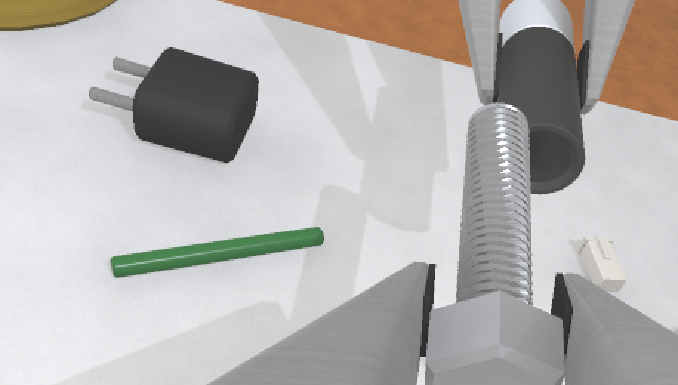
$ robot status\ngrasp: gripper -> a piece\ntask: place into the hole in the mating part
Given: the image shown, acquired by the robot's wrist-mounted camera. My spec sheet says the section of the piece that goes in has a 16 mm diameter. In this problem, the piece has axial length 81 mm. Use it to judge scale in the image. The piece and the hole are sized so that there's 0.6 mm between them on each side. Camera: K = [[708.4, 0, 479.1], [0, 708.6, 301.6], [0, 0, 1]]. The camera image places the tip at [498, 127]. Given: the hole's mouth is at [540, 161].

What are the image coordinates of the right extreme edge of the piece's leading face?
[526, 126]
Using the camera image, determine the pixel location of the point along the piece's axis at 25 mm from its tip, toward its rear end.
[496, 192]
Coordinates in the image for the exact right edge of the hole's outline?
[572, 161]
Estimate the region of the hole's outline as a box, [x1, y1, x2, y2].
[508, 135, 572, 186]
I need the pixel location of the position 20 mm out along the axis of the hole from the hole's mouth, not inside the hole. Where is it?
[542, 213]
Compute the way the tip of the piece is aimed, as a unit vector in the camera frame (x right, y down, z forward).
[0.03, -0.77, 0.64]
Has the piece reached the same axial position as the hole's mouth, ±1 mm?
yes
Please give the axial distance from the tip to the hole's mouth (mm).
0.1
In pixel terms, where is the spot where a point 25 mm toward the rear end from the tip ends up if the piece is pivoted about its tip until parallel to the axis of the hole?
[496, 192]
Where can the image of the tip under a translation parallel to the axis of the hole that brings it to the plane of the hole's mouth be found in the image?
[498, 126]
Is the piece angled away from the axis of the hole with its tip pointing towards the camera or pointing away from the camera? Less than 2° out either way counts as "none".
none
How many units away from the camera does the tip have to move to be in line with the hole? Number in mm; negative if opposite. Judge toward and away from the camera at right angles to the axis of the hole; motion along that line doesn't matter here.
+11.6
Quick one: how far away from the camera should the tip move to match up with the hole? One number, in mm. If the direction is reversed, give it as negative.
+11.6
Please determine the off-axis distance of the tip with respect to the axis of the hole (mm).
15.9
